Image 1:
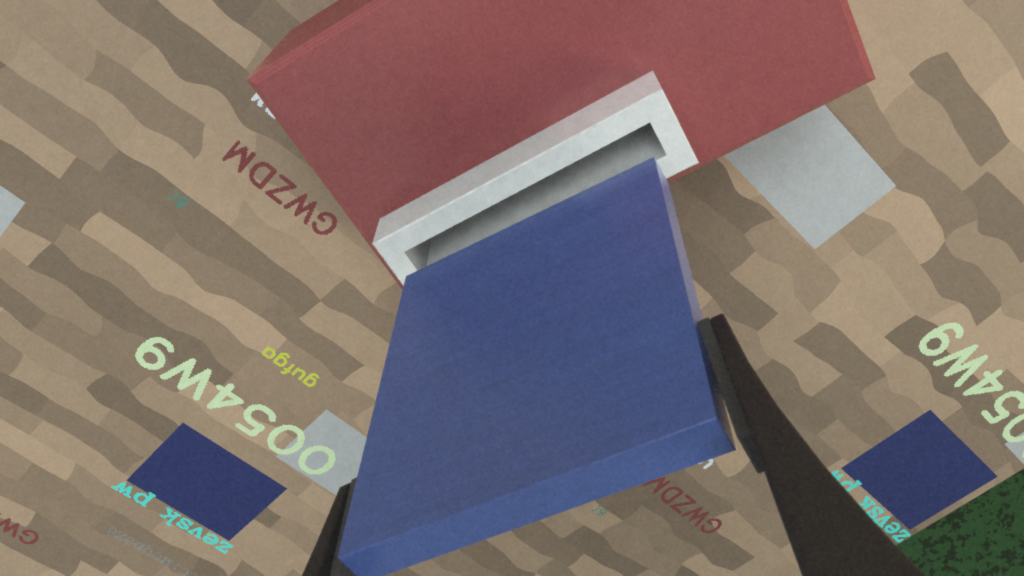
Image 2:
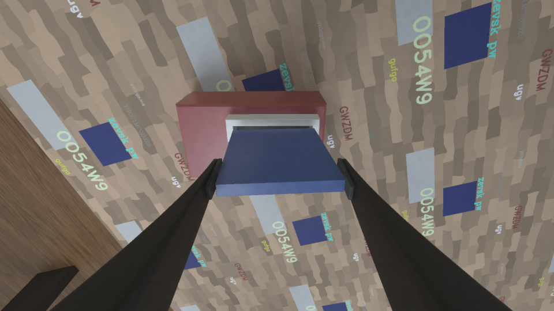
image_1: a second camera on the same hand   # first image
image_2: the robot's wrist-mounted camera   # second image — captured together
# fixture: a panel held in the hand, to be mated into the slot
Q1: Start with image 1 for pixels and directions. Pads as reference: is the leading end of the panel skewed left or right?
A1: Right

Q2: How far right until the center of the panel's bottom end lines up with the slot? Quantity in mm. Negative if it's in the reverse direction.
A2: 0.2

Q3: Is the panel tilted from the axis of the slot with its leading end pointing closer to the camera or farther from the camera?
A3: Closer

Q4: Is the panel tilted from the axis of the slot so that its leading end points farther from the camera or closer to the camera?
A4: Closer

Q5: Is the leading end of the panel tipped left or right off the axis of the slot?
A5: Right

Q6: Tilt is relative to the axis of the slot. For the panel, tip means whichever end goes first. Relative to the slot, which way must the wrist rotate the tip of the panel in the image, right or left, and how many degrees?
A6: Left, 2 degrees

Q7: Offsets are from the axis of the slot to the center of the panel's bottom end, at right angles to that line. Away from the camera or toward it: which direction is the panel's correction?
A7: Toward the camera.
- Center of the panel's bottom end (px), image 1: [531, 230]
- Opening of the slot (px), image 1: [531, 204]
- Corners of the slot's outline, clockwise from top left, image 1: [404, 251], [650, 122], [666, 155], [424, 279]
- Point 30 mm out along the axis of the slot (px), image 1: [534, 271]
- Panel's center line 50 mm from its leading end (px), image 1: [527, 387]
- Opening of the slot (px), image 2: [272, 131]
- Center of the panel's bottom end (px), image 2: [273, 133]
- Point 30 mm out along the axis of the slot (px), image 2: [271, 147]
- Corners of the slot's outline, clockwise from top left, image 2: [232, 126], [312, 125], [312, 135], [233, 136]
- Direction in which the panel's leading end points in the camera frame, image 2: [-0.06, -0.42, 0.91]
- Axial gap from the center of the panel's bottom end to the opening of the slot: 8.8 mm
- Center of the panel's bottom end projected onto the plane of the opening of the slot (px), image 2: [274, 129]
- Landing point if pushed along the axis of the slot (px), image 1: [530, 213]

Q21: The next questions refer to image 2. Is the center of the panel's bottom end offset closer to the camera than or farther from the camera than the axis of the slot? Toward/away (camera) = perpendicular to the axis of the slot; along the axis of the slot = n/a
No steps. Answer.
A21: Closer

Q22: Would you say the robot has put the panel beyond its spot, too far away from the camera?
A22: No

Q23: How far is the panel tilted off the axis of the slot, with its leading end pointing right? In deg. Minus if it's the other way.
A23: -4
